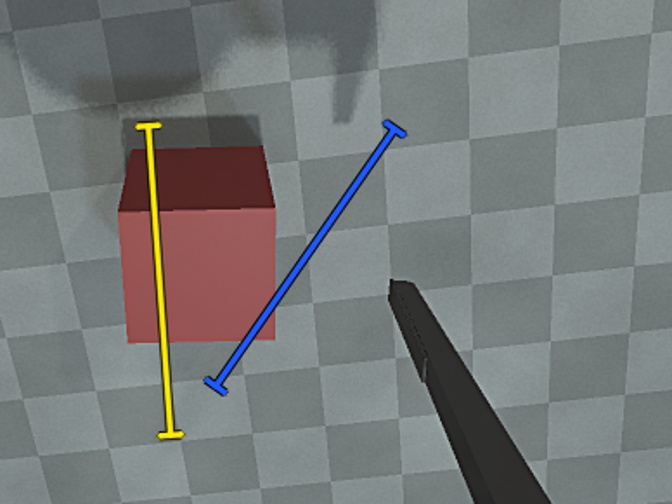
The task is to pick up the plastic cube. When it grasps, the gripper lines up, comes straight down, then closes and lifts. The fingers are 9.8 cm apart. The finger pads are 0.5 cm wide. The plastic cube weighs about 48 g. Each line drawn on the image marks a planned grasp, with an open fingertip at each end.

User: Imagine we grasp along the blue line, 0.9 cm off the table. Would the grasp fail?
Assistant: Yes.
